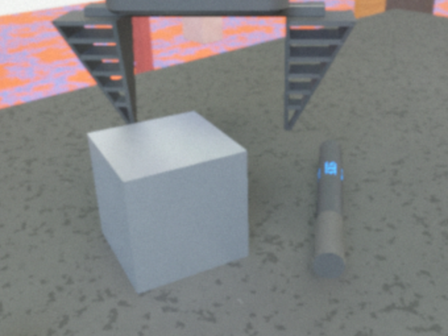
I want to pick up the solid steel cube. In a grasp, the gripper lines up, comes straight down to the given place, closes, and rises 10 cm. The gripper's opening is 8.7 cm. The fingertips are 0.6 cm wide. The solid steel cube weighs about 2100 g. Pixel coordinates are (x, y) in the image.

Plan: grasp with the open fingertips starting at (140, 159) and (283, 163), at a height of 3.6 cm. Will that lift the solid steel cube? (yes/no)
no
